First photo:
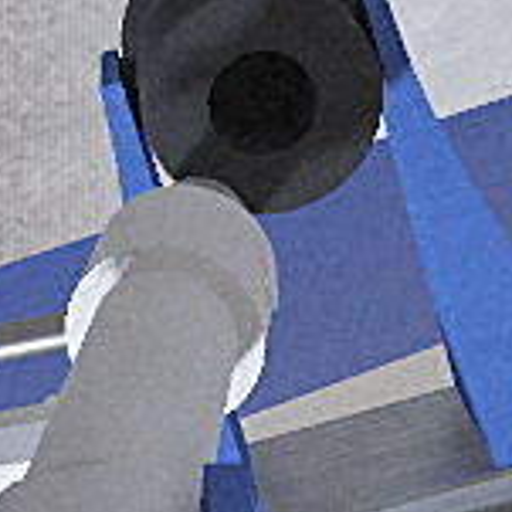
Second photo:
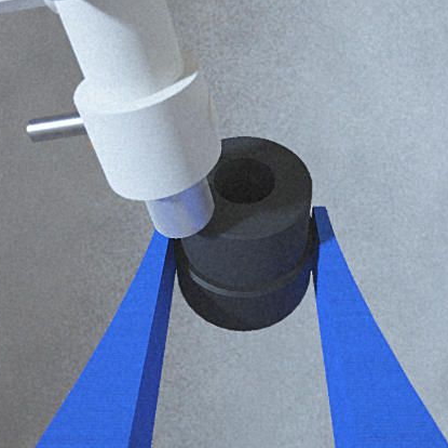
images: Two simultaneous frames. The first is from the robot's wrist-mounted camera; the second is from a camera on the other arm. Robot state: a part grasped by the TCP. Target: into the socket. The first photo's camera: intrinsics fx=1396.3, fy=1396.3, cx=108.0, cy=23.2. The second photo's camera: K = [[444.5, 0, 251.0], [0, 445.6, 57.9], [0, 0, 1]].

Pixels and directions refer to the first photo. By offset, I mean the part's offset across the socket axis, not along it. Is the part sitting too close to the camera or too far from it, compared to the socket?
Too far
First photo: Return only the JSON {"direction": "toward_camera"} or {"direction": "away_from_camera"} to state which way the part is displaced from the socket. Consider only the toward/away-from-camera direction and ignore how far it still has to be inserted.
{"direction": "away_from_camera"}
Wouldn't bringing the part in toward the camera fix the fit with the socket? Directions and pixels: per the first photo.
Yes
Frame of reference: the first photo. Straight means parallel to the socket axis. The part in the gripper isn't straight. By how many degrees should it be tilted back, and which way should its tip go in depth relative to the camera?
3.3°, tip toward the camera
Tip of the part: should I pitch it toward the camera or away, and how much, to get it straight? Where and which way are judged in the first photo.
Toward, 3.3°
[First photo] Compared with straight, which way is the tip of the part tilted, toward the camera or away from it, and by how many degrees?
Away from the camera, 3.3°
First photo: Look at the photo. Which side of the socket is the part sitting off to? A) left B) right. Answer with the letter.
A
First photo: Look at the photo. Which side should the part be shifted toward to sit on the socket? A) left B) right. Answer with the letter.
B
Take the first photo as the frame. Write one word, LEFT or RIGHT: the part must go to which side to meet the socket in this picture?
RIGHT
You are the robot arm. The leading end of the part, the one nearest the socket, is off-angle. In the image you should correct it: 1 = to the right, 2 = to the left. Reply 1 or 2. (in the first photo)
2
